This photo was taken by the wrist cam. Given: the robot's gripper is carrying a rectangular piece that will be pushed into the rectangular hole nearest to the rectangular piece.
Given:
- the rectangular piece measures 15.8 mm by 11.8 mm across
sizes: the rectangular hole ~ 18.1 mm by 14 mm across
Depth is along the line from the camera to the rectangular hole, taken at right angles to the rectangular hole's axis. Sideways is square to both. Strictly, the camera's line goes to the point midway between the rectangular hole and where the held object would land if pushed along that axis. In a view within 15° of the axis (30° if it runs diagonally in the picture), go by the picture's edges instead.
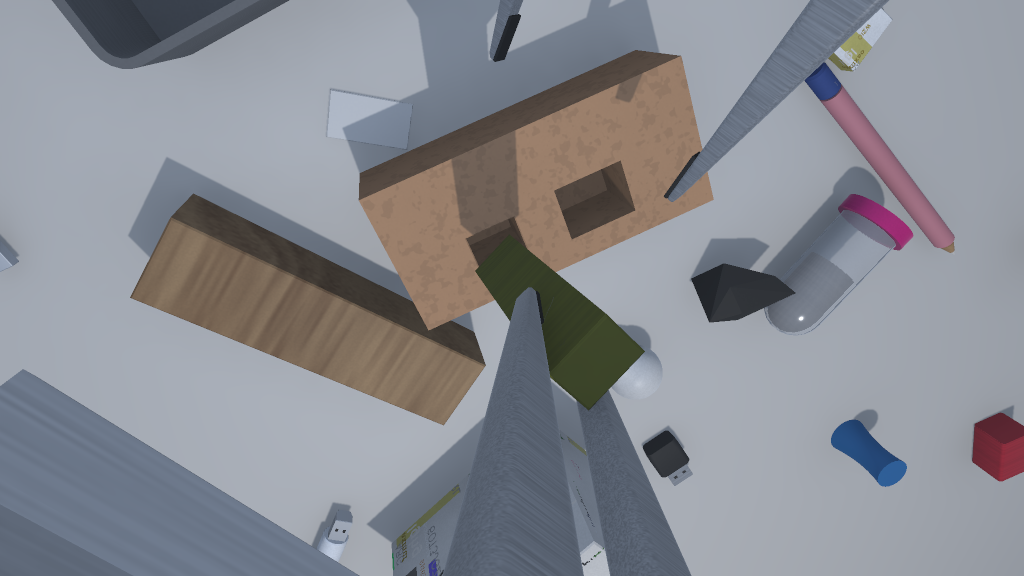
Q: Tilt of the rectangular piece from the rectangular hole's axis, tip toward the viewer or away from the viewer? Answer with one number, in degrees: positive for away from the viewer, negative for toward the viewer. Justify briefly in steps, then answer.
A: Tip at (504, 264)
50 mm back along its center line: (549, 311)
If it were straight, that would be at (547, 340)
The difference has a component of 22.7 px toward the viewer
At about 3.5 px/mm, that's 22.7 / 3.5 = 6.5 mm
Its back end leans asin(6.5 / 50) = 7° that way, so its tip points away from the viewer
Final answer: 7

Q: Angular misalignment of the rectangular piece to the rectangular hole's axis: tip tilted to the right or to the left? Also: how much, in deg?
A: 4° left

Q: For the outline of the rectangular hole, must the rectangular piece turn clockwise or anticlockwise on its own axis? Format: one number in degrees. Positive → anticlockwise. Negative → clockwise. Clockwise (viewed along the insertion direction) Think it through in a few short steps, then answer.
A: Across its tip, its midline runs from (488, 281) to (520, 247)
Matched to the rectangular hole, that would run from (483, 274) to (525, 254)
So it's rolled about 22° anticlockwise
Final answer: -22

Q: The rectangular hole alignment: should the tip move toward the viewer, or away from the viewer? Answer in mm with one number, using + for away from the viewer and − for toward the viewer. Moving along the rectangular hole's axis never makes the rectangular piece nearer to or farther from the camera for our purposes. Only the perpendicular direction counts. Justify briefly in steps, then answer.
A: Tip at (504, 264), rectangular hole at (497, 245)
Gap along the axis ≈ 18.9 mm
Pushed straight in, it lands at (493, 244)
Its miss has a component of 3.2 px toward the viewer
Scale that way ≈ 2.65 px/mm
Offset = 3.2 / 2.65 = 1.2 mm
Final answer: 1.2

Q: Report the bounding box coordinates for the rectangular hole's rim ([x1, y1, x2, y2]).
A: [466, 217, 528, 272]

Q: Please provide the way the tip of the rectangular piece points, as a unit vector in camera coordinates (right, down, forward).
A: [-0.22, -0.27, 0.94]

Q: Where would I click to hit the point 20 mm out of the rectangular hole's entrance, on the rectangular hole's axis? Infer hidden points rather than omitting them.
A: (510, 266)
